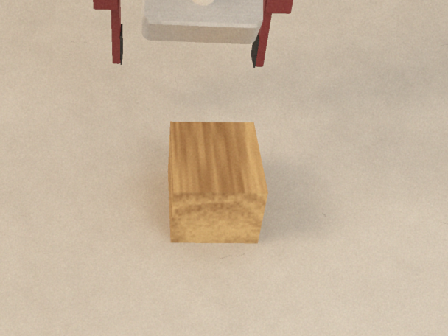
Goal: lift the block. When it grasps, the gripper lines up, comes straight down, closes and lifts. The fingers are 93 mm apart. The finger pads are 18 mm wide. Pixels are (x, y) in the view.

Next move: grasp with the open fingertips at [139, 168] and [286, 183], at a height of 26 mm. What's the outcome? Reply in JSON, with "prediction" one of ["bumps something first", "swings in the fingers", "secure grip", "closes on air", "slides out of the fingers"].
{"prediction": "secure grip"}
